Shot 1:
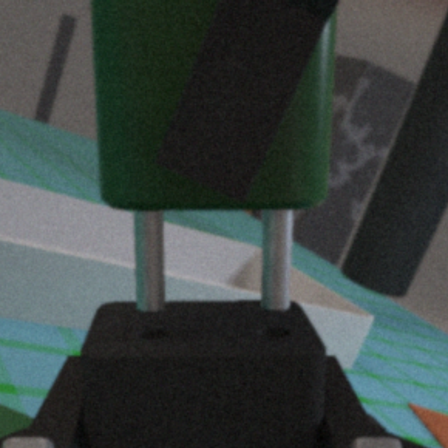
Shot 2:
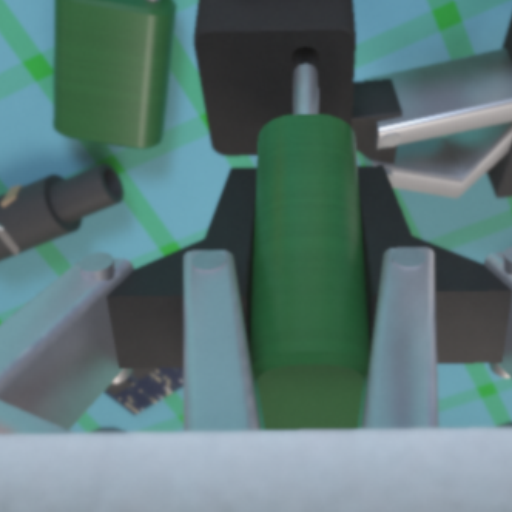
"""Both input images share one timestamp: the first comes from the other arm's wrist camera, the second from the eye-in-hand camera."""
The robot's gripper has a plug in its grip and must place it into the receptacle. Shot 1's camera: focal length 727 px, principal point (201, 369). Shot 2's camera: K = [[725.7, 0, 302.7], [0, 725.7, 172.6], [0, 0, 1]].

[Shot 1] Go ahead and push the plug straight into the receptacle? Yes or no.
Yes. It's lined up and straight, so push it straight in.

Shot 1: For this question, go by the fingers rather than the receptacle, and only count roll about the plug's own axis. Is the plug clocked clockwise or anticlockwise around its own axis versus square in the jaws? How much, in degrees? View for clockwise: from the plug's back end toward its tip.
0°
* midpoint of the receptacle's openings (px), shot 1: (213, 333)
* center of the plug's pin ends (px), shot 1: (213, 310)
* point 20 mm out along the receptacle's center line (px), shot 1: (213, 201)
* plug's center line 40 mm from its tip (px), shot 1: (213, 22)
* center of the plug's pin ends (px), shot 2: (306, 106)
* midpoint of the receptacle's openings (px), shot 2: (306, 92)
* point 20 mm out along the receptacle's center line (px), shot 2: (307, 171)
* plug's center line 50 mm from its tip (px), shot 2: (309, 344)
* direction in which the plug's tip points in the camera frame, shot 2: [-0.01, -0.78, 0.62]
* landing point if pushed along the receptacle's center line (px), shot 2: (306, 92)
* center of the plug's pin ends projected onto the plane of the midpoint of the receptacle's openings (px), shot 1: (213, 333)
